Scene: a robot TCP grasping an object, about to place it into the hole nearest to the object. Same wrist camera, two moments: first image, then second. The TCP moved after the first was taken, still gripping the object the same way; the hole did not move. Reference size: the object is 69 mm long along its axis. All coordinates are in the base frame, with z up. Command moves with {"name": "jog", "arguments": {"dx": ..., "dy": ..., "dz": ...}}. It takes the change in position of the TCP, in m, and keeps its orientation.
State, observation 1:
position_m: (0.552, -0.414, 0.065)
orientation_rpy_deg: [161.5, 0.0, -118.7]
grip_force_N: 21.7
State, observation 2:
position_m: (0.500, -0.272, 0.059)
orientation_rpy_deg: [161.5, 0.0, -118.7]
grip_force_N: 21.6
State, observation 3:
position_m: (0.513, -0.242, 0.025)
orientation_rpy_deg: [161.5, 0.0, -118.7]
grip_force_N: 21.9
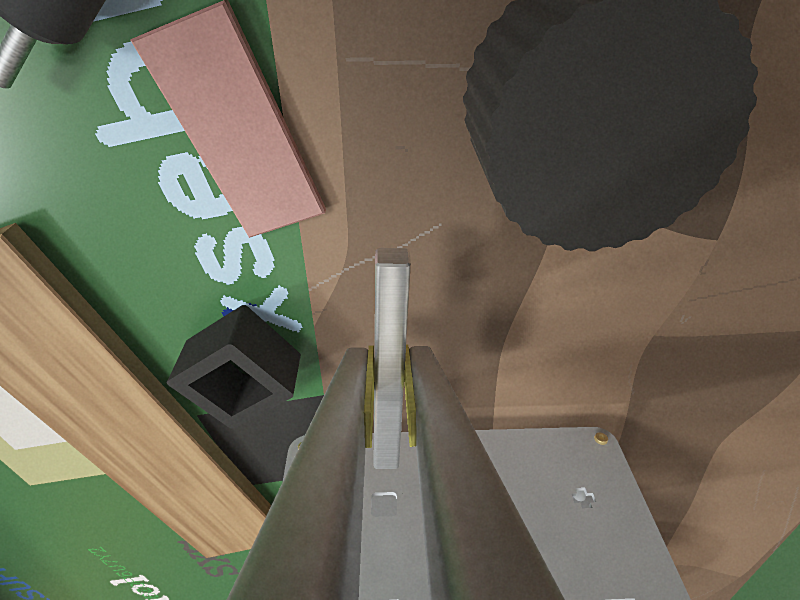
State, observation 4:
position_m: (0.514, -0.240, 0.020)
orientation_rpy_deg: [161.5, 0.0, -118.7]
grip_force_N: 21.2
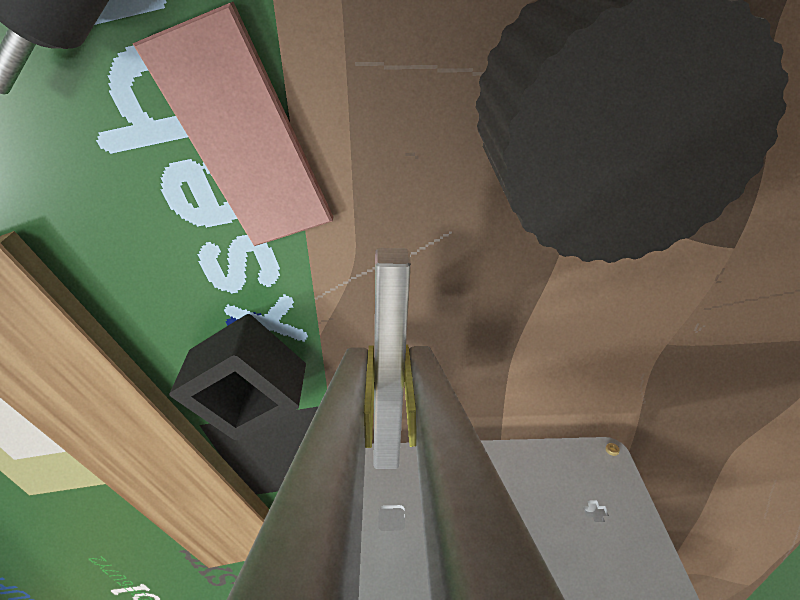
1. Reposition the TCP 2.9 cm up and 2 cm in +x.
{"name": "jog", "arguments": {"dx": 0.020, "dy": 0.000, "dz": 0.029}}
